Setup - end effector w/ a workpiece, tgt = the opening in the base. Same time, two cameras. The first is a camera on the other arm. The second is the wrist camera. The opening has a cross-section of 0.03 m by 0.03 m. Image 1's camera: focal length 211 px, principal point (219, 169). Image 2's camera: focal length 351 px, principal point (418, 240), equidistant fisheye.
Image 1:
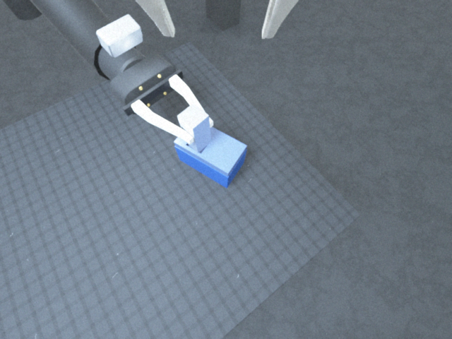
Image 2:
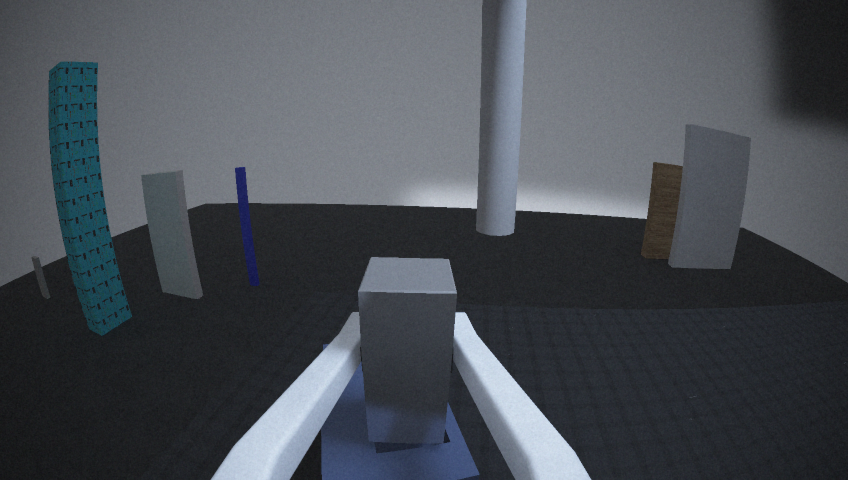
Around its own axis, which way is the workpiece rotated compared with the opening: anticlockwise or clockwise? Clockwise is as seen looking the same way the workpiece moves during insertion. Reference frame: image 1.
clockwise
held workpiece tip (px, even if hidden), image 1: (198, 141)
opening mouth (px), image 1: (198, 142)
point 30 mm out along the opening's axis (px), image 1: (196, 131)
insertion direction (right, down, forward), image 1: [0.00, 0.40, 0.91]
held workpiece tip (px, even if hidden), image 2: (407, 418)
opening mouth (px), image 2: (406, 422)
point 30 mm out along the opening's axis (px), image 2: (405, 369)
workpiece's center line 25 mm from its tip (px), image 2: (407, 374)
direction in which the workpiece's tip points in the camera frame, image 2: [-0.02, 0.96, 0.29]
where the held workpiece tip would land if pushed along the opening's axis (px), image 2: (407, 422)
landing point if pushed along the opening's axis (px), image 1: (198, 142)
